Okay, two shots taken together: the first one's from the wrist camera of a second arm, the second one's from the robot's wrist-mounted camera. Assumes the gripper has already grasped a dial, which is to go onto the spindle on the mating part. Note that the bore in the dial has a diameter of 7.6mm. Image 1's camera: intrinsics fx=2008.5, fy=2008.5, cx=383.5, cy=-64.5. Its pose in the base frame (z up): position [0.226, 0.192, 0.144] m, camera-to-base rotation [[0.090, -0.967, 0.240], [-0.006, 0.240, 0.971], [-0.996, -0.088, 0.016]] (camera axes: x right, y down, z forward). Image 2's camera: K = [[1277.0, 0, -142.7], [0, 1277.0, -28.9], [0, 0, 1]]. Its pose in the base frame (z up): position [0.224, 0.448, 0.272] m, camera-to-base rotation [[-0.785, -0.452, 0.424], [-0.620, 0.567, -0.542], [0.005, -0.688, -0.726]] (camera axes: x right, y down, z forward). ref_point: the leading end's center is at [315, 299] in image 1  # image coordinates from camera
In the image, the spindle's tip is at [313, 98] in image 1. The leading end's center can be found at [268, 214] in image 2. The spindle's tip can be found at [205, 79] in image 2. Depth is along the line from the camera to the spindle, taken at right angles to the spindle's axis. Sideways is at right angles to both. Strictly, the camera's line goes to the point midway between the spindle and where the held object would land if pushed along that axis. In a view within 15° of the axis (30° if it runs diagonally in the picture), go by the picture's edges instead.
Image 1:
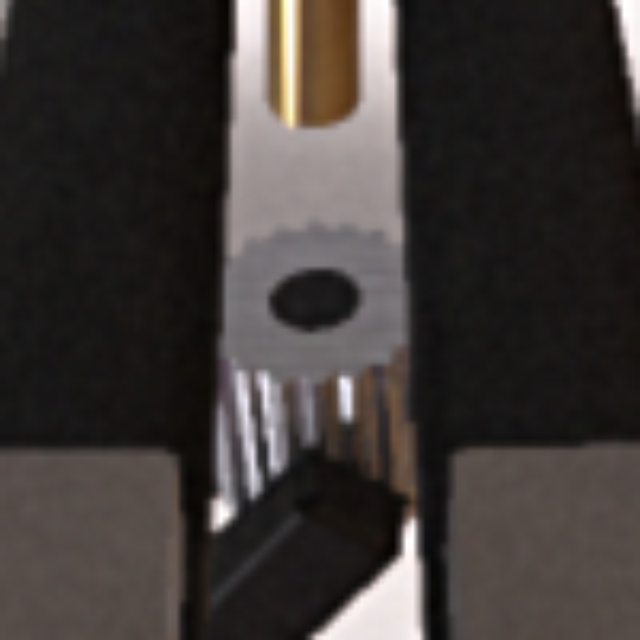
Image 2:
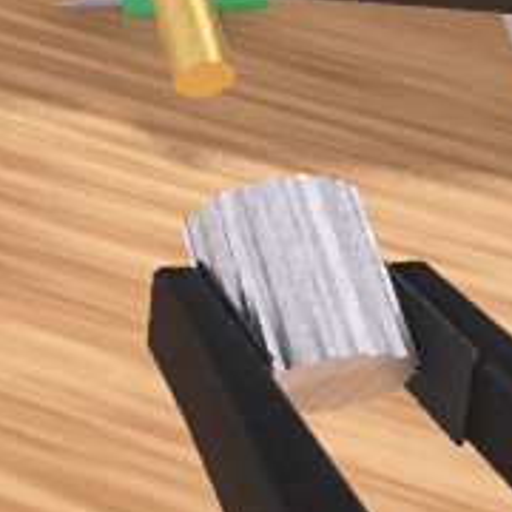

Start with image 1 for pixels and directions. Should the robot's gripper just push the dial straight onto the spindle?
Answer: Not yet. Tilt the dial's tail end 4 degrees left and 3 degrees away from the camera, pivoting on its leading end. Shift the dial 3 mm away from the camera. Then push it straight on.
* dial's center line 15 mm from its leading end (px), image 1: [328, 432]
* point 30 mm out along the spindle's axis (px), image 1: [312, 371]
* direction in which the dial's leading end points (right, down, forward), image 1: [-0.06, -0.85, -0.52]
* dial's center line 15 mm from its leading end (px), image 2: [310, 344]
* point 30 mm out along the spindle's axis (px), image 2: [271, 307]
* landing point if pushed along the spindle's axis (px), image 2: [227, 80]
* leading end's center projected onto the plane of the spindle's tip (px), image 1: [315, 122]
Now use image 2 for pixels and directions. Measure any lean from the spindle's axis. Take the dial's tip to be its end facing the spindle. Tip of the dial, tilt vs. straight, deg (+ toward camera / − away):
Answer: 5°
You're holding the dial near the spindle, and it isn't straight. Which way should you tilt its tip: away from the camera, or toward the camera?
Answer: away
